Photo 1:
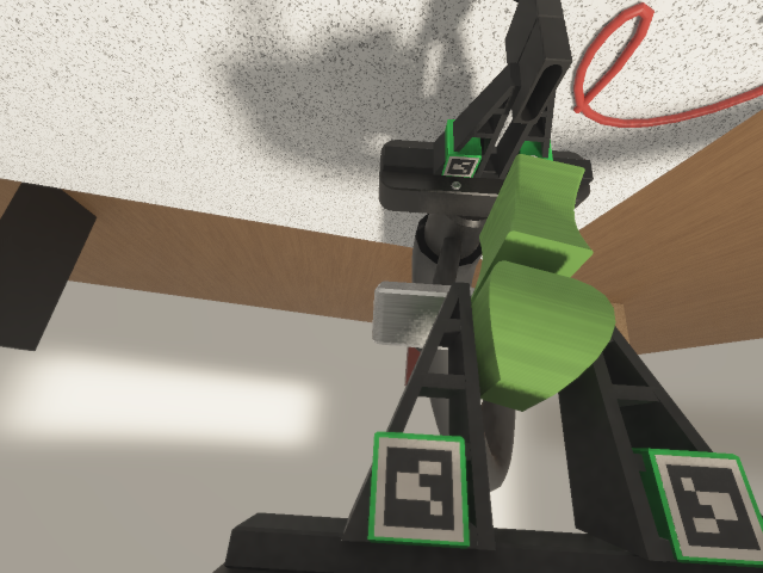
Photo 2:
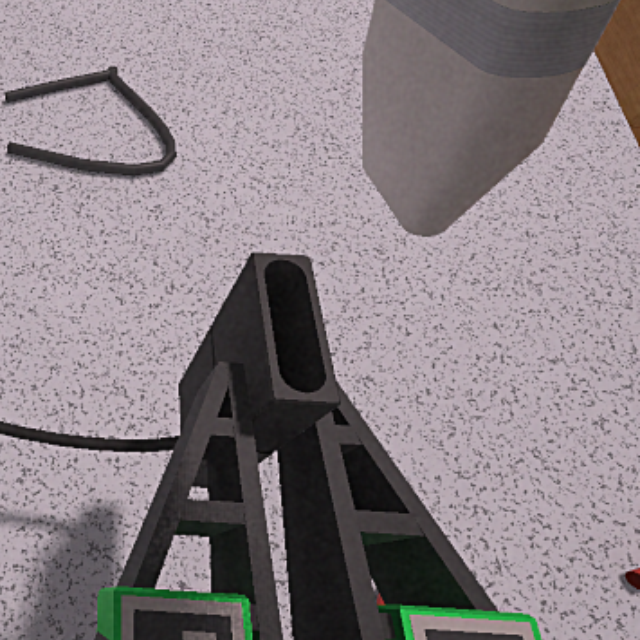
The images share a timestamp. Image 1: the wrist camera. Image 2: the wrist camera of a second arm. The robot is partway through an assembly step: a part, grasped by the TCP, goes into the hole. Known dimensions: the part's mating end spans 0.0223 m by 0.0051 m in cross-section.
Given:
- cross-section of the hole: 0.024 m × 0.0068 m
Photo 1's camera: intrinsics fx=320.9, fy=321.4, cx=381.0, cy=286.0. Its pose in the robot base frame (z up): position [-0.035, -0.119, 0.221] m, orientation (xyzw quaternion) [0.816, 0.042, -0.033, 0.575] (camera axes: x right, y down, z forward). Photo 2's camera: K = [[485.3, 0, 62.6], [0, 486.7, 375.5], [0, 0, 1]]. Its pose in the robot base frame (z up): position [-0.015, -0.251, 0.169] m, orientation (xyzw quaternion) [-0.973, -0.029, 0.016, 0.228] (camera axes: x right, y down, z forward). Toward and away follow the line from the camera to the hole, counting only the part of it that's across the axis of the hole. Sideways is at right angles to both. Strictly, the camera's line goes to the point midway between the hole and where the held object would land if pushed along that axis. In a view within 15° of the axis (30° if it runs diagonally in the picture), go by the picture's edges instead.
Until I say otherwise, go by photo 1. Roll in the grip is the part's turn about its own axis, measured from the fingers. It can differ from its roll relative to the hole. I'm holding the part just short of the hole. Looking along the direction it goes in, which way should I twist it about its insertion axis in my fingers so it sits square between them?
Counterclockwise
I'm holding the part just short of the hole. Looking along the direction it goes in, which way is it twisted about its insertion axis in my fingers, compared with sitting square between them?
Clockwise
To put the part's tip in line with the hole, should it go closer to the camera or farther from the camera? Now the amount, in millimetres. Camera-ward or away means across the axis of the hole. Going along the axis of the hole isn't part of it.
Closer, 3.0 mm
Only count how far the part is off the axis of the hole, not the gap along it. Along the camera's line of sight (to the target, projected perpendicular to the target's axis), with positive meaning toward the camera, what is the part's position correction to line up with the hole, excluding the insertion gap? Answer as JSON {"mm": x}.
{"mm": 3.0}
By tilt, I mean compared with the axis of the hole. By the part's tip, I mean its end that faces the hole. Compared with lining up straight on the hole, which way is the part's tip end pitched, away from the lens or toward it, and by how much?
Away from the lens, 19°
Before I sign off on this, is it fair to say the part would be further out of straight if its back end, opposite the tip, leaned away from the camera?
No
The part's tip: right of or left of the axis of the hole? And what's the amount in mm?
Left, 7.7 mm
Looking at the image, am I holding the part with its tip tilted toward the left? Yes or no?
No
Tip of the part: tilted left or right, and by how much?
Right by 5°
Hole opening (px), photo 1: [539, 95]
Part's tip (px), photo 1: [526, 171]
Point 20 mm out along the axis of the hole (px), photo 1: [545, 136]
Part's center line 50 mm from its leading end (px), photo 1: [519, 277]
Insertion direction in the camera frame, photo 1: [0.06, -0.94, 0.34]
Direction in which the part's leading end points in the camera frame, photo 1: [0.28, -0.79, 0.54]
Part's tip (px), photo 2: [400, 193]
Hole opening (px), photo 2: [293, 321]
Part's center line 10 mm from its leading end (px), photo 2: [442, 70]
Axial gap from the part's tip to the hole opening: 30.7 mm
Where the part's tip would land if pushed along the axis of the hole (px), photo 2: [265, 356]
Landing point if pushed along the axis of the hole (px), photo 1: [519, 108]
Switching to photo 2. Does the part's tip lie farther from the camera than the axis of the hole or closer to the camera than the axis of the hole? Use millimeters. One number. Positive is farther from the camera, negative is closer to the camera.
-8.2
